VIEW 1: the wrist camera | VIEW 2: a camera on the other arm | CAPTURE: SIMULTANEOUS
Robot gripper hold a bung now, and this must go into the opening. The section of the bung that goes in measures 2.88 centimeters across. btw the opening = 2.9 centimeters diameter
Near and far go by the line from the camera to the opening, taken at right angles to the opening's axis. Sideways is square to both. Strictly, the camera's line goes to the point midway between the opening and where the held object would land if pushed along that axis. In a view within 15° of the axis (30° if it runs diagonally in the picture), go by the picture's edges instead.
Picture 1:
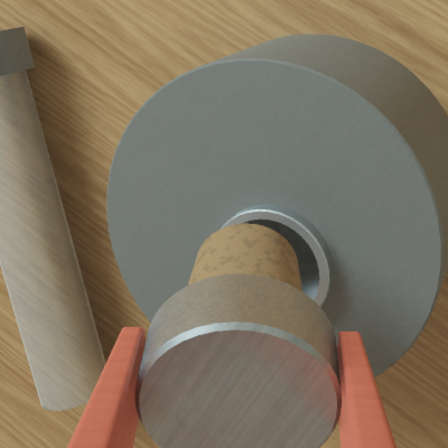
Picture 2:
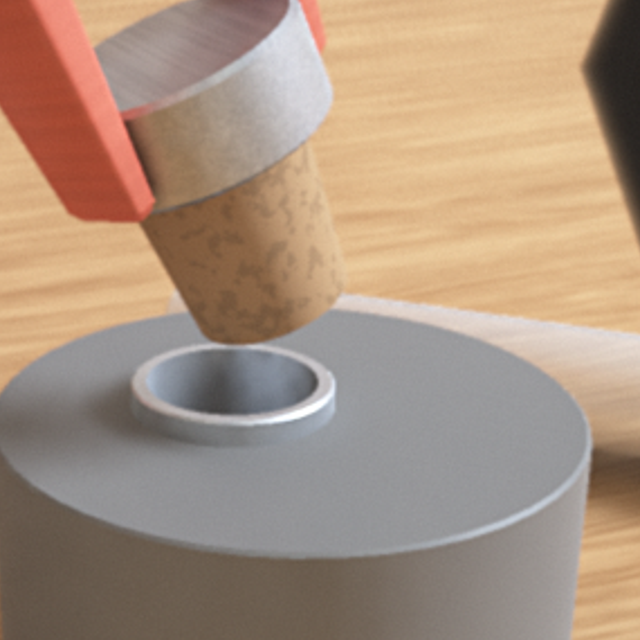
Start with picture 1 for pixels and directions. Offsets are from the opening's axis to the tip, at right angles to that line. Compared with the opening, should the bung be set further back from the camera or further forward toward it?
Further back
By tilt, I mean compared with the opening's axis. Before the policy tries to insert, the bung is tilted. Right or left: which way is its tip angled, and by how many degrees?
Left, 22.7 degrees
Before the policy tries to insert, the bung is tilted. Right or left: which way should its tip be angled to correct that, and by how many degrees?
Right, 22.7 degrees
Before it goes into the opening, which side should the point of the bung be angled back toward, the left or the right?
It should be angled back toward the right.
